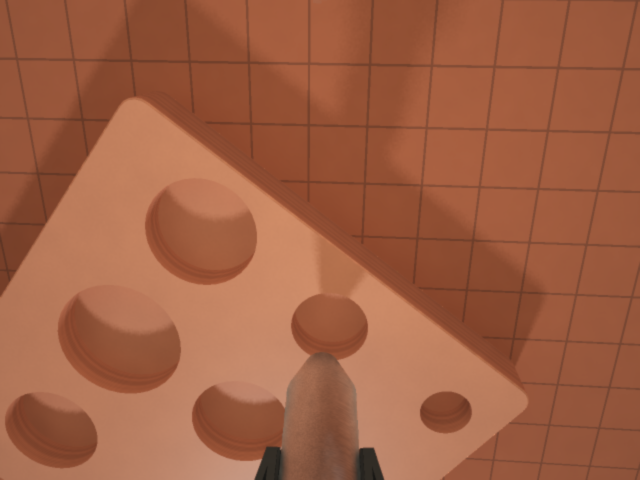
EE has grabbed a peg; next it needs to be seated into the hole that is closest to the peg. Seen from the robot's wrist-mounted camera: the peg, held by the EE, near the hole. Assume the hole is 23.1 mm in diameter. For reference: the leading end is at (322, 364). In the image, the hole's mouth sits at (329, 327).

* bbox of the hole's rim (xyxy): [291, 293, 368, 360]
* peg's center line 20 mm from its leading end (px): (320, 420)
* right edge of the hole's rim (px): (367, 332)
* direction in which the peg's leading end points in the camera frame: [0.02, -0.51, 0.86]
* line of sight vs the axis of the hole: 30.6 degrees
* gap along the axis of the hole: 11.4 mm
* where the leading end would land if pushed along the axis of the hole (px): (324, 342)
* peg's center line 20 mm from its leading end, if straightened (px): (316, 410)

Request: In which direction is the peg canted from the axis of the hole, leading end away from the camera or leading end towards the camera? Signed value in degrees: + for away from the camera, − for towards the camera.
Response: -9.0

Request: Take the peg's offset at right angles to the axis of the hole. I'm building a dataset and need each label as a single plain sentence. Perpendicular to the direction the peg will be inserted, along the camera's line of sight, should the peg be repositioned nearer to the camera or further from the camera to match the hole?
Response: It should be repositioned nearer to the camera.

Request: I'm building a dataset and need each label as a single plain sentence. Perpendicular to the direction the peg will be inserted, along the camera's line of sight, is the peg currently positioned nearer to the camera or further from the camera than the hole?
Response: It is positioned further from the camera.
